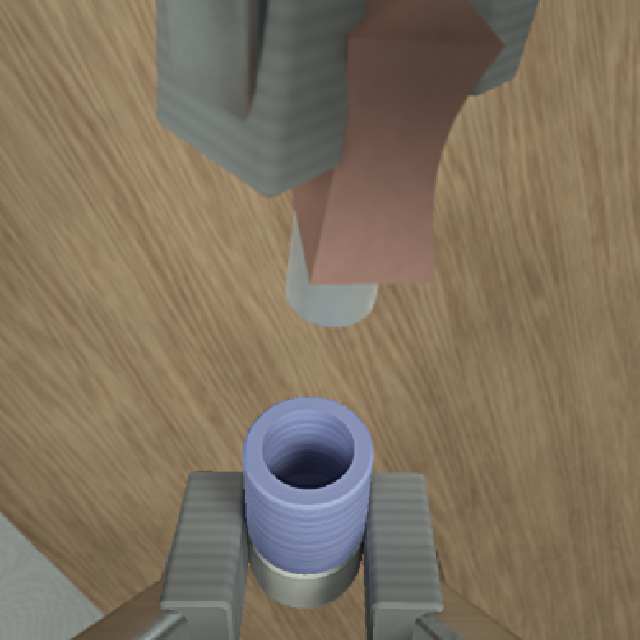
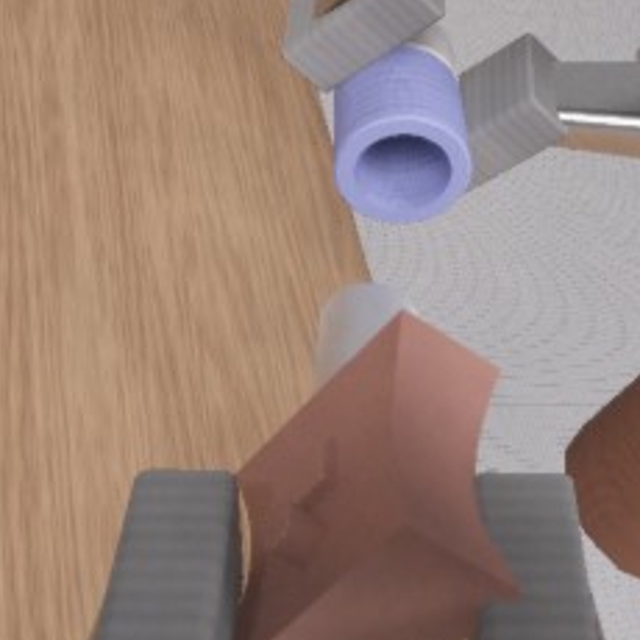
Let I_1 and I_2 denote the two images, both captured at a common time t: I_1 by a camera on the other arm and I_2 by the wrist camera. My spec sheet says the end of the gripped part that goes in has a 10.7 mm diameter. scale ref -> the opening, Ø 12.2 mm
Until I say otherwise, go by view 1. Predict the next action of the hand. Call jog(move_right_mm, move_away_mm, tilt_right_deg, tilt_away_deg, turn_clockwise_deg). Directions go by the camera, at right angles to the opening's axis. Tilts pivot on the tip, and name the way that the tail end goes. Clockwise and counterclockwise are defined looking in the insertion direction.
jog(-1.9, -4.8, -5, 1, 0)

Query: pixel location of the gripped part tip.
x=329, y=295

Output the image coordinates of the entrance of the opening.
x=308, y=447

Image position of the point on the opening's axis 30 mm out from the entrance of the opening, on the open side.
x=313, y=273

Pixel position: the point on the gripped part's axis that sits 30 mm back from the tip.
x=370, y=65

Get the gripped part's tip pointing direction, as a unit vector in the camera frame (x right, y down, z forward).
[-0.13, 0.80, 0.58]

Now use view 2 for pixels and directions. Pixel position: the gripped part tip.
x=368, y=319

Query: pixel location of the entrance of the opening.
x=402, y=173

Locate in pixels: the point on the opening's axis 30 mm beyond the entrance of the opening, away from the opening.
x=417, y=360

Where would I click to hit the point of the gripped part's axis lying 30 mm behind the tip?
x=359, y=559

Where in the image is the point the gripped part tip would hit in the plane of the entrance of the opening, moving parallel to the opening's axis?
x=363, y=185

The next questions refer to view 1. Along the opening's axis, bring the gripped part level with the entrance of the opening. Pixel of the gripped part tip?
x=323, y=417
